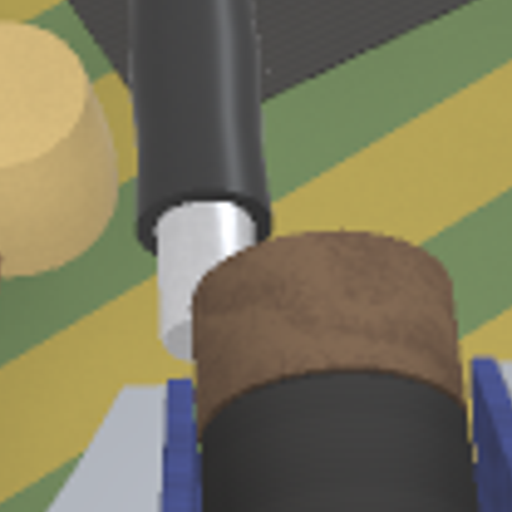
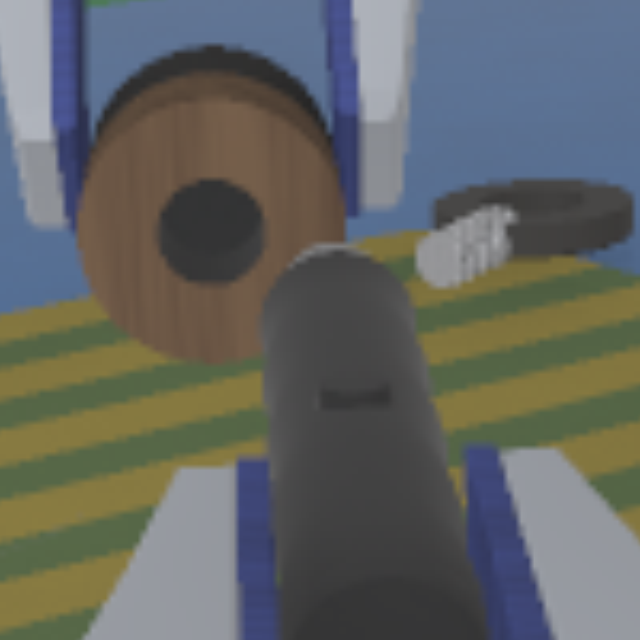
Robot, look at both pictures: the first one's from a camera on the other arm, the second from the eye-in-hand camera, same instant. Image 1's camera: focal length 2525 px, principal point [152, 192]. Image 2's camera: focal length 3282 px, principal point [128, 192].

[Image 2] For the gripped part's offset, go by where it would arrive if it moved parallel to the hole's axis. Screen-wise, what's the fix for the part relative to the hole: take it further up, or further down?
Take it further up on the screen.
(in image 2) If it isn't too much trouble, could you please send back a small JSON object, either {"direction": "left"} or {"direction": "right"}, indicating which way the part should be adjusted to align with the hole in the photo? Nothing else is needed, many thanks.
{"direction": "left"}
